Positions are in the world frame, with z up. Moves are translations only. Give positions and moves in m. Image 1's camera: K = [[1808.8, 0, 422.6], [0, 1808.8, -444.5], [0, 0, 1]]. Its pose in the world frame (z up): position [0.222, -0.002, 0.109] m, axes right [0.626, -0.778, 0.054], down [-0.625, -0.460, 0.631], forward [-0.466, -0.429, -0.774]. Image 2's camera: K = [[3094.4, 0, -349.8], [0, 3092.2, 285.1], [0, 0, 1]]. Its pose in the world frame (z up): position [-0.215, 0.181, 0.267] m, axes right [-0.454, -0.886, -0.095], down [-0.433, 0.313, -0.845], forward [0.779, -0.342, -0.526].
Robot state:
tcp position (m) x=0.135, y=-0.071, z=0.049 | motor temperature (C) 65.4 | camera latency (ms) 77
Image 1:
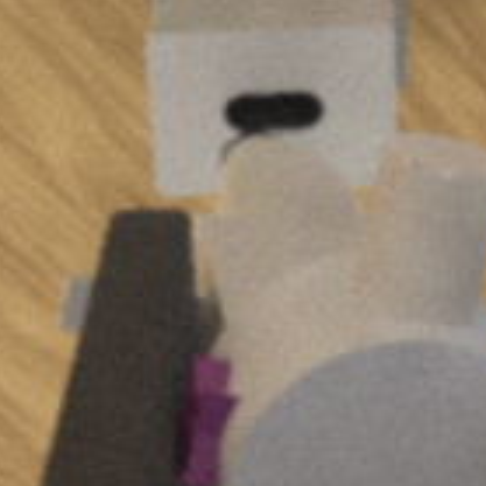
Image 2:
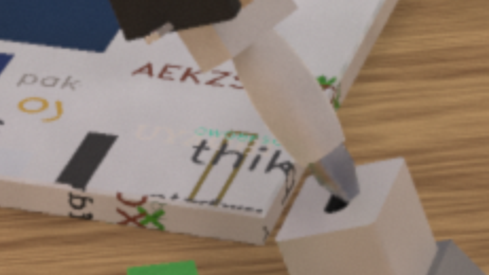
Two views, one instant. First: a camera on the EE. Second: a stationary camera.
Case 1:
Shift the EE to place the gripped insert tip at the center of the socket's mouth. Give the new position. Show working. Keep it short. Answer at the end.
Now at x=0.135, y=-0.071, z=0.049
Move by x=0.003, y=0.000, z=-0.001
x: 0.135 + 0.003 = 0.138
y: -0.071 + 0.000 = -0.071
z: 0.049 - 0.001 = 0.048
Final answer: x=0.138, y=-0.071, z=0.048
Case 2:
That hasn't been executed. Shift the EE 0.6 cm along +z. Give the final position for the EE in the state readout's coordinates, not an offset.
x=0.135, y=-0.071, z=0.055
